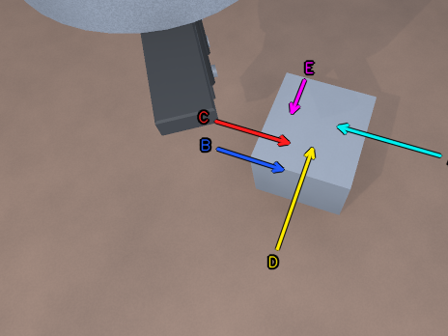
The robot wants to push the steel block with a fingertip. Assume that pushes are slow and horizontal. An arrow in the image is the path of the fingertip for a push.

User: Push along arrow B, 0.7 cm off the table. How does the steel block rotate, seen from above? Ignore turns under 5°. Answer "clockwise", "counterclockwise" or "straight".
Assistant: counterclockwise

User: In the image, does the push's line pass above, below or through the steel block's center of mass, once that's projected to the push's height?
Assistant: Below it

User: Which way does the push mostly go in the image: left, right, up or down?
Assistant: right
